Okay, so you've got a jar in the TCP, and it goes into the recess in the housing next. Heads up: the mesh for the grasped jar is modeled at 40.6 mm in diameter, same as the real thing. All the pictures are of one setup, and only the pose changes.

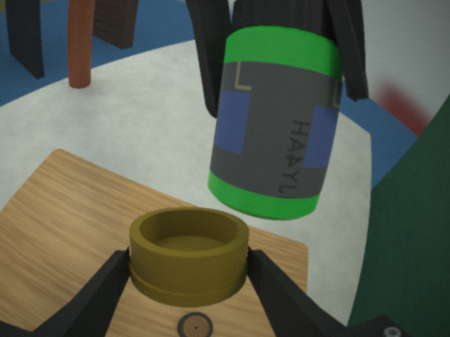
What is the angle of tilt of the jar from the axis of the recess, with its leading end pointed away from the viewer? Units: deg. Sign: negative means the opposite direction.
6
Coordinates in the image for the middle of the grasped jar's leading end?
x=261, y=196
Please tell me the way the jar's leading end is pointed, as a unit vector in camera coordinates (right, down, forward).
[-0.12, 0.97, 0.23]

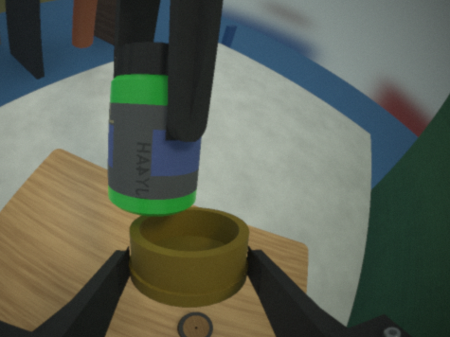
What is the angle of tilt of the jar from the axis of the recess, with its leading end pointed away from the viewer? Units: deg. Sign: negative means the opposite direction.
4
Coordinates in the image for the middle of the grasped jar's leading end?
x=151, y=199
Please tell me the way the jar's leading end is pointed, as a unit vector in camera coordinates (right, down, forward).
[-0.07, 0.98, 0.18]

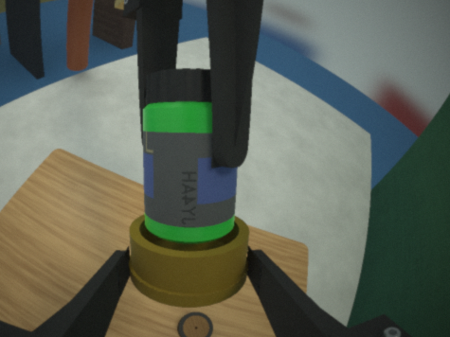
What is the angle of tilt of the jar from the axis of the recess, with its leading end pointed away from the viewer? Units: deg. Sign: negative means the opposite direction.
0
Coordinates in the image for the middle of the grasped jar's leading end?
x=189, y=225
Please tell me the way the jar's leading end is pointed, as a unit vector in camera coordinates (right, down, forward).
[-0.01, 0.99, 0.12]

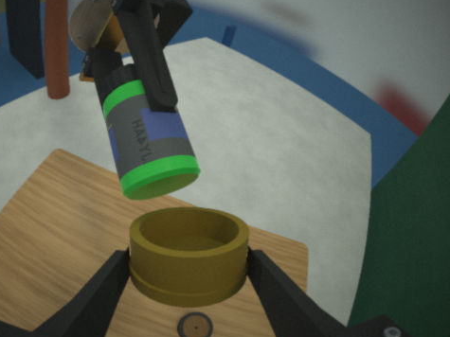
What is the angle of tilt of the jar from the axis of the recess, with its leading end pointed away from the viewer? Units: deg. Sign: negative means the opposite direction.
-28
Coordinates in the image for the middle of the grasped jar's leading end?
x=163, y=187
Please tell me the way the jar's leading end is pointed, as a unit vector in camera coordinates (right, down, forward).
[0.32, 0.89, -0.33]

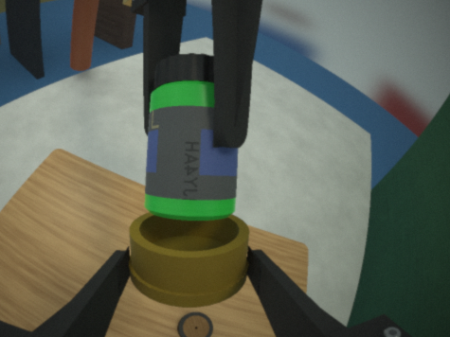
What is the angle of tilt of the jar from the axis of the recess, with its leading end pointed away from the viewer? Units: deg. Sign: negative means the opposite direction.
-11
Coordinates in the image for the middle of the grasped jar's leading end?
x=189, y=212
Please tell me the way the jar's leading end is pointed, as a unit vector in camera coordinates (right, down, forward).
[-0.05, 1.00, -0.08]
